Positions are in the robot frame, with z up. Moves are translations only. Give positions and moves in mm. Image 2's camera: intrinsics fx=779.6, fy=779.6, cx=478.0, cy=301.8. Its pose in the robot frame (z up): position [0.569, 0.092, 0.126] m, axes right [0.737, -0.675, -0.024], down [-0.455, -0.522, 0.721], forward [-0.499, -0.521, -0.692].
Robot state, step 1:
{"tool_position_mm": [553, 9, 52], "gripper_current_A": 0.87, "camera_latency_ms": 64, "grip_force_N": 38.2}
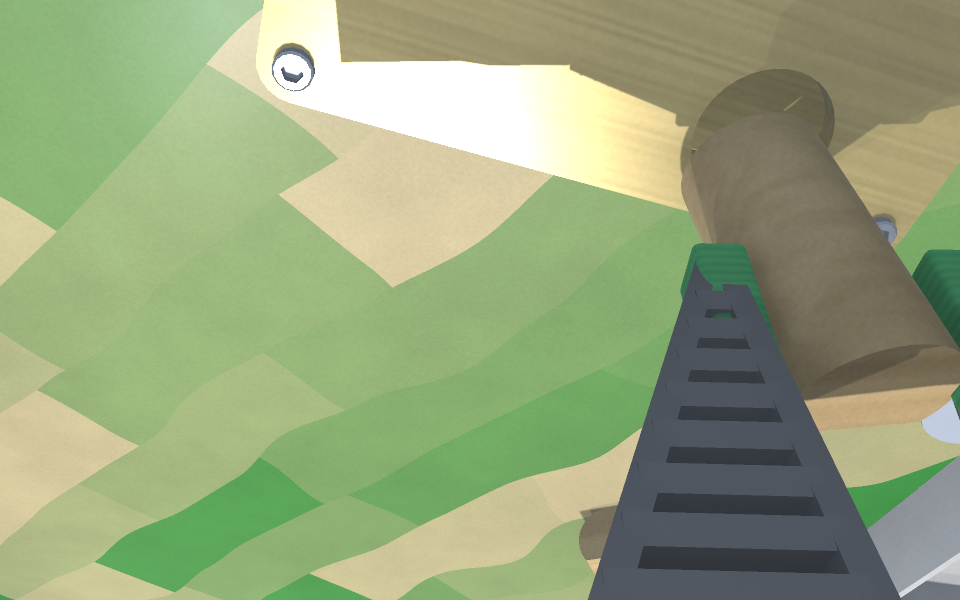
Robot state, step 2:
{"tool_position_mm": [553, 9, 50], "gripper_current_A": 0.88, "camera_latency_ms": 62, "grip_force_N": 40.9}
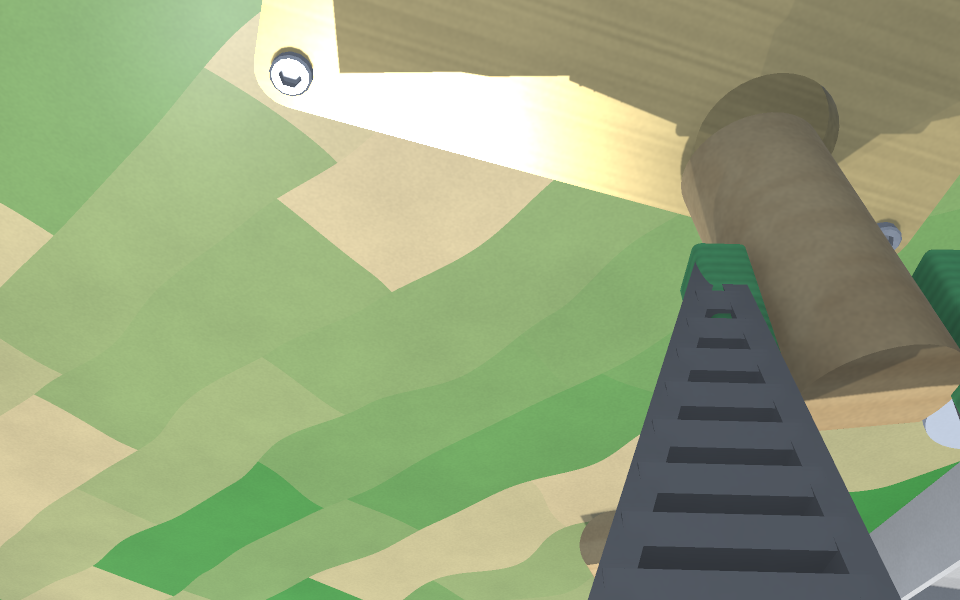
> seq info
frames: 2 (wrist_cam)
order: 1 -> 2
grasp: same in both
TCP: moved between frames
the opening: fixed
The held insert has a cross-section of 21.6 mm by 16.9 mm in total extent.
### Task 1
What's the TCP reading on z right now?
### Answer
50
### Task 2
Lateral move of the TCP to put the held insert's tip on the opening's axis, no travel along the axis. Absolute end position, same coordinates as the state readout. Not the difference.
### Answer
[557, 10, 49]
